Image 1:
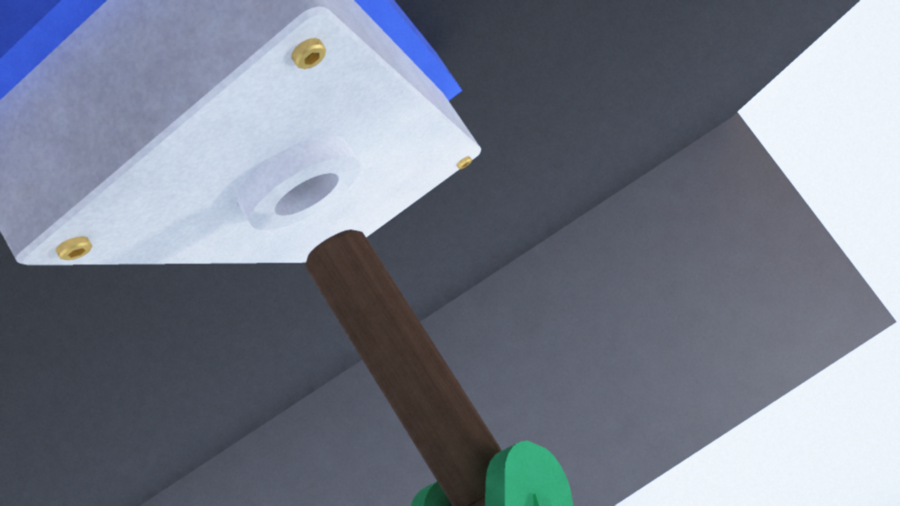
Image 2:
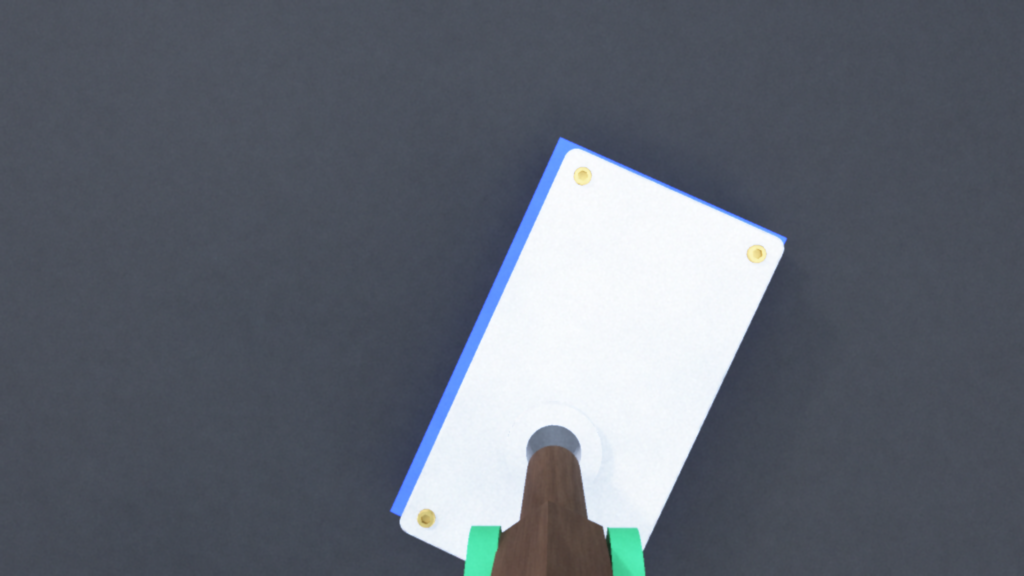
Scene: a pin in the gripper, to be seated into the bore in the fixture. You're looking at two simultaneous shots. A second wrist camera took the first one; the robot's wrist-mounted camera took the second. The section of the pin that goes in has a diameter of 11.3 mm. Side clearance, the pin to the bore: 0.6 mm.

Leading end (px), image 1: (331, 244)
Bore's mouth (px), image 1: (307, 194)
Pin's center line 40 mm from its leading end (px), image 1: (460, 450)
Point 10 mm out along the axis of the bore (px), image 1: (337, 242)
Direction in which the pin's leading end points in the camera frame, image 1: [-0.54, -0.83, 0.13]
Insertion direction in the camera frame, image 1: [-0.54, -0.83, 0.13]
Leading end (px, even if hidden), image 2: (553, 471)
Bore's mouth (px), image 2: (553, 452)
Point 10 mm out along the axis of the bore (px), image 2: (553, 463)
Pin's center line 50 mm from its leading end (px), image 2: (553, 567)
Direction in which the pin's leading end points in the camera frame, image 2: [0.05, -0.01, 1.00]
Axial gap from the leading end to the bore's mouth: 10.1 mm
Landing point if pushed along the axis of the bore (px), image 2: (553, 459)
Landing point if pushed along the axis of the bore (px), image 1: (300, 196)
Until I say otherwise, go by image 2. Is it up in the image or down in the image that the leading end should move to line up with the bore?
Up
